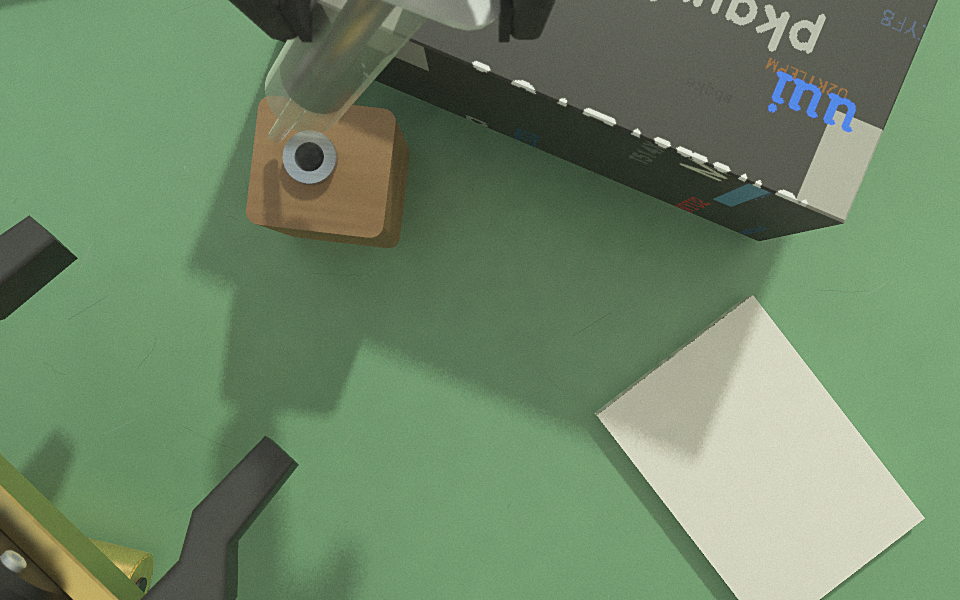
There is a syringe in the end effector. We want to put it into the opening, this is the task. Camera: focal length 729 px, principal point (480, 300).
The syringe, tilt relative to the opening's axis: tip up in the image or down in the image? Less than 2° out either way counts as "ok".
Down
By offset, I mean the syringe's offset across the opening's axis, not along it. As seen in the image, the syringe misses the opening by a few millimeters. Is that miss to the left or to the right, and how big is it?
To the left, 7.8 mm
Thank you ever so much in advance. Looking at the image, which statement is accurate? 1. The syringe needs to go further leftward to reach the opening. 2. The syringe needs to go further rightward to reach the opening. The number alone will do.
2
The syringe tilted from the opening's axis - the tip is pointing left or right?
Left
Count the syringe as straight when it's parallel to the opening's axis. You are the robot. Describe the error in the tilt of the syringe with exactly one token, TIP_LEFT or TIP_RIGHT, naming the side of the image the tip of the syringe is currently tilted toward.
TIP_LEFT
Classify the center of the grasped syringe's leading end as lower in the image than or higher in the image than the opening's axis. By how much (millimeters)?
4.7 mm higher
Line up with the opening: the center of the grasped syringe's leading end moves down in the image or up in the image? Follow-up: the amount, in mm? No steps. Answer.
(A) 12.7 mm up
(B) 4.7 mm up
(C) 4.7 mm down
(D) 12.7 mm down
C
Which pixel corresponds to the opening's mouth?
(309, 156)
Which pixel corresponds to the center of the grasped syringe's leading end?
(275, 136)
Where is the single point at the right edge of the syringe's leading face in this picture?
(282, 137)
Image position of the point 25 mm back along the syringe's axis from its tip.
(304, 95)
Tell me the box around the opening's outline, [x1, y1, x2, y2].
[294, 142, 323, 171]
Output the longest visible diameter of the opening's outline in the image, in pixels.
29
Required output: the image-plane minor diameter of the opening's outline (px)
29
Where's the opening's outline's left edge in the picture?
(294, 156)
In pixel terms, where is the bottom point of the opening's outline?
(309, 171)
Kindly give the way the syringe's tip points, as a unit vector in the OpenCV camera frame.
[-0.50, 0.17, 0.85]
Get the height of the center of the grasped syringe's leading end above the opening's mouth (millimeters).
2.3
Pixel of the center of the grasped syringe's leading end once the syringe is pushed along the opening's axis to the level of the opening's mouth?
(278, 138)
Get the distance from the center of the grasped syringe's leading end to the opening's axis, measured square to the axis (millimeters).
9.1
